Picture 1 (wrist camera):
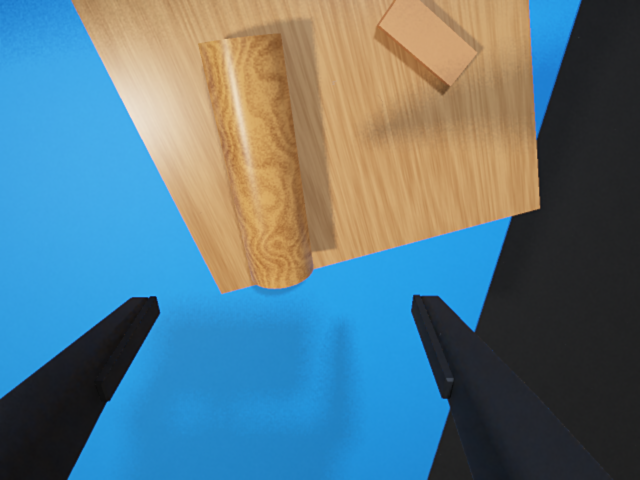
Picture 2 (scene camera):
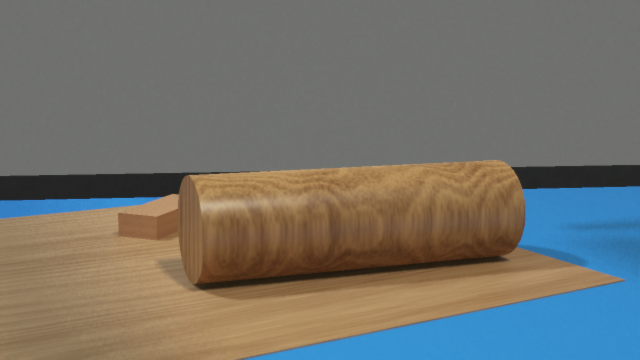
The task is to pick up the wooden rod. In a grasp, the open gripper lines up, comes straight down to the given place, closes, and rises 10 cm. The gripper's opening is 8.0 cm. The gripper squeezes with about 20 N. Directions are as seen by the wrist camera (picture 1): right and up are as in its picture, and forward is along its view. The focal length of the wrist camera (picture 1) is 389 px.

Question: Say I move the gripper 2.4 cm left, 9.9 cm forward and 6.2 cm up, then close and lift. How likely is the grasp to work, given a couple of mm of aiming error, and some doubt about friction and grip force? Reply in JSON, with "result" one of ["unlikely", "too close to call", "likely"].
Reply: {"result": "likely"}

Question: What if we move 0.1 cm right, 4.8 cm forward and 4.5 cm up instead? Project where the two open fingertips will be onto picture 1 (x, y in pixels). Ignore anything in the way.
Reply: [206, 183] and [387, 182]

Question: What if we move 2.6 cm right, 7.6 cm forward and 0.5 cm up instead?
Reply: [271, 270] and [427, 269]
